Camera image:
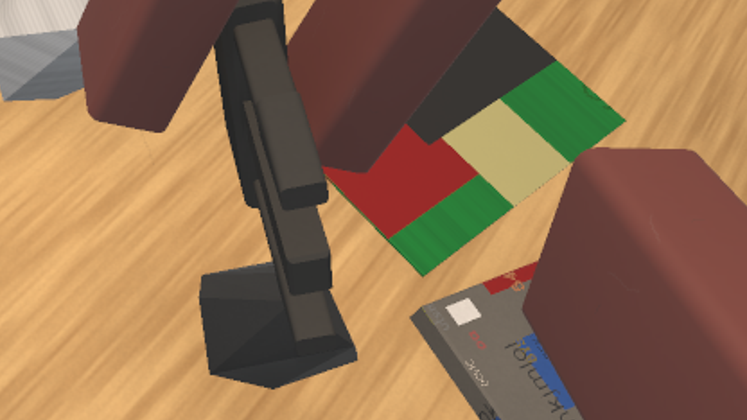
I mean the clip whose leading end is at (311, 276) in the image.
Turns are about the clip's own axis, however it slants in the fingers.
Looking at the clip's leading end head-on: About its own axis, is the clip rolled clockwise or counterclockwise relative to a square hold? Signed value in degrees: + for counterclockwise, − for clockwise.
31
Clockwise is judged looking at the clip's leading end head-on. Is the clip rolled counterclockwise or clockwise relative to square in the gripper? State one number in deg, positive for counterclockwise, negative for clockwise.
31
